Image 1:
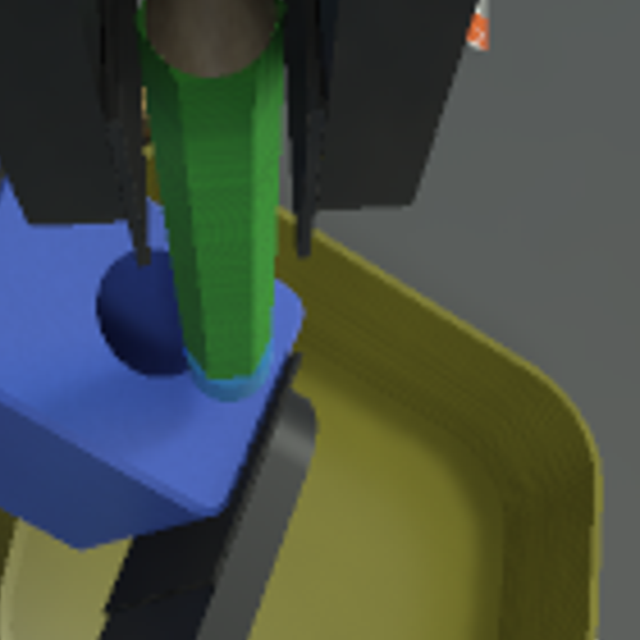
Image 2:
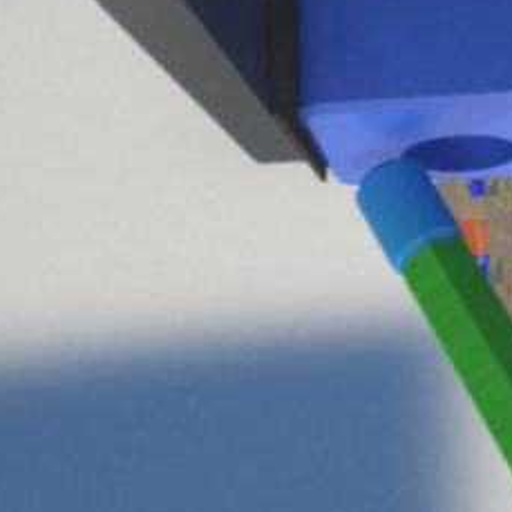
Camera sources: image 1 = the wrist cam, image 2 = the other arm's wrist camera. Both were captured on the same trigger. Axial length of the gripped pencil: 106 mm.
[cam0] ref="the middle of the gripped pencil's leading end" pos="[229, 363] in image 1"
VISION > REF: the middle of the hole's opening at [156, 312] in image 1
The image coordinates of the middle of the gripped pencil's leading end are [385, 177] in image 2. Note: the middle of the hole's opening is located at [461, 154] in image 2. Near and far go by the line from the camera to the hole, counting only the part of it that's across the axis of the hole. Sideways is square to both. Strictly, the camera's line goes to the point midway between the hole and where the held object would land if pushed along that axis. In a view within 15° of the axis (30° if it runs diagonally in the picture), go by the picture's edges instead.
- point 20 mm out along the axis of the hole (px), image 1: [258, 265]
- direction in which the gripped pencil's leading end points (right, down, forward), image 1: [0.00, 0.18, 0.98]
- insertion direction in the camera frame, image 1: [-0.48, 0.18, 0.86]
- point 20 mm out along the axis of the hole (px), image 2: [472, 345]
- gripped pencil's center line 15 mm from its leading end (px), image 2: [453, 294]
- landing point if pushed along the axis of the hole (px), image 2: [384, 154]
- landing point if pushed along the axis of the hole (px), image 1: [217, 367]
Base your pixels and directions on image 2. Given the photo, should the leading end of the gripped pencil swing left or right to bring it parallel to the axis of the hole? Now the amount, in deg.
25° right
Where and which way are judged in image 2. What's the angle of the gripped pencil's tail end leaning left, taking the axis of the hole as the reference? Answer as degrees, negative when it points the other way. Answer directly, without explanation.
-25
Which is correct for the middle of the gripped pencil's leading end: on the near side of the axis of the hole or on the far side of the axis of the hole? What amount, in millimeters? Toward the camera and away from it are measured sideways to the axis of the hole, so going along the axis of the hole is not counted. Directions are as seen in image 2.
1.2 mm to the near side
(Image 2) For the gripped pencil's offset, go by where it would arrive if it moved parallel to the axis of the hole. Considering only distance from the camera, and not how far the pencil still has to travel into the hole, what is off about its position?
It is too close to the camera
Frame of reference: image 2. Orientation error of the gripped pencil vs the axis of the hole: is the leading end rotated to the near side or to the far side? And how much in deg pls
16° to the far side
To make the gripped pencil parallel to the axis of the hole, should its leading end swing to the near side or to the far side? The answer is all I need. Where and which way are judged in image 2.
near side
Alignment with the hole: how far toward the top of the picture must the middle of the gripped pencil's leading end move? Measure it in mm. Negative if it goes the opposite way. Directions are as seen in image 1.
+7.1
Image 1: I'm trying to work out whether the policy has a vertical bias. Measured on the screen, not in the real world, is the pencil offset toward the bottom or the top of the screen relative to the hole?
Bottom
